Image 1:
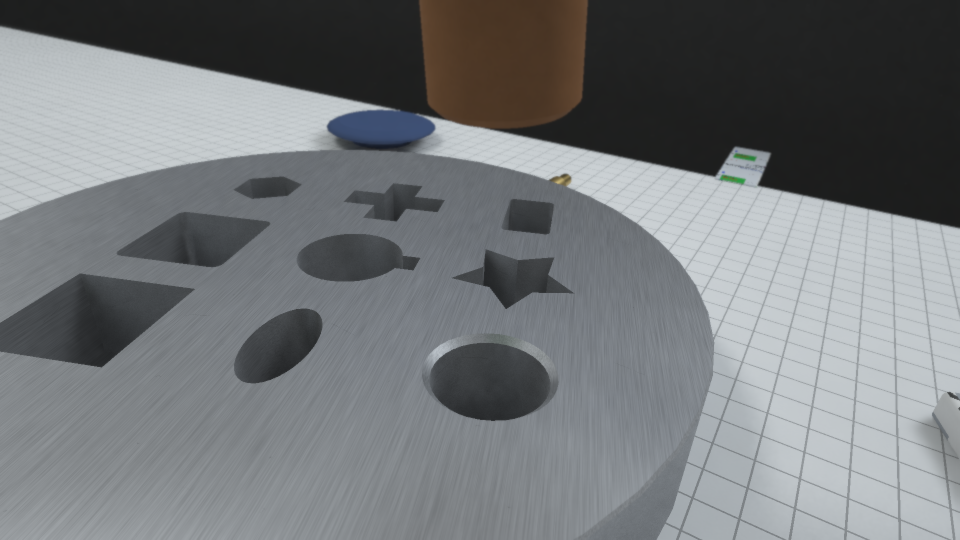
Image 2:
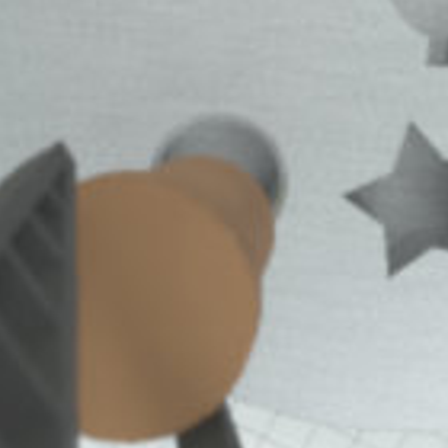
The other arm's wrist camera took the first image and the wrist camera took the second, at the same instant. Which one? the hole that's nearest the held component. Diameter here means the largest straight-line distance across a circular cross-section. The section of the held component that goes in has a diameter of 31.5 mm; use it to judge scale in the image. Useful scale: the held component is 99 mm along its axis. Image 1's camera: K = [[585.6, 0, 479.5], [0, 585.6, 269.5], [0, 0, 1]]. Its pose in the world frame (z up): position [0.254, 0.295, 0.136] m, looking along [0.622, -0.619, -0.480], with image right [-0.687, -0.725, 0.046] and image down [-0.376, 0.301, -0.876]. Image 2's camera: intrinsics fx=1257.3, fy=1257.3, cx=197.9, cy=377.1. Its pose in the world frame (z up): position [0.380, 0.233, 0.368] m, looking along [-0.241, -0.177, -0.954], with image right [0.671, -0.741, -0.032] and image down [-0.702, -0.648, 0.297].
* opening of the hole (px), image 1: (490, 372)
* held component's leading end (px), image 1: (504, 106)
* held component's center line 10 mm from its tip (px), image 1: (503, 55)
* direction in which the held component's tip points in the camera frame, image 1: [0.03, 0.84, 0.54]
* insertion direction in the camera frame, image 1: [-0.05, 0.88, 0.48]
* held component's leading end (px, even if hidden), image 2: (200, 230)
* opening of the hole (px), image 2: (217, 183)
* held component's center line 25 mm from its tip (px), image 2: (186, 245)
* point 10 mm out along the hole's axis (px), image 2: (217, 189)
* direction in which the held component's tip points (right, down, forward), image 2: [0.11, -0.22, 0.97]
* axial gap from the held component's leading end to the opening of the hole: 71.5 mm
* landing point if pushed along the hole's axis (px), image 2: (208, 180)
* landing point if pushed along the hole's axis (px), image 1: (486, 377)
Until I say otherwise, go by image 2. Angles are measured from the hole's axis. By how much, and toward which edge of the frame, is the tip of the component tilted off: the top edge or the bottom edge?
4° toward the bottom edge
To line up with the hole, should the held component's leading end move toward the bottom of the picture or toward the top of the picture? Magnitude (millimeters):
0.9 mm down
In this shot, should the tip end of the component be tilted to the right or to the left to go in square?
It should be tilted to the left.
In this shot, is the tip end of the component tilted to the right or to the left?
It's tilted to the right.
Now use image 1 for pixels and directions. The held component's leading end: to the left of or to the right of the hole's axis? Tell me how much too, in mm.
0.9 mm left
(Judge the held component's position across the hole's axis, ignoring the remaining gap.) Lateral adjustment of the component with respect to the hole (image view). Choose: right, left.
Right
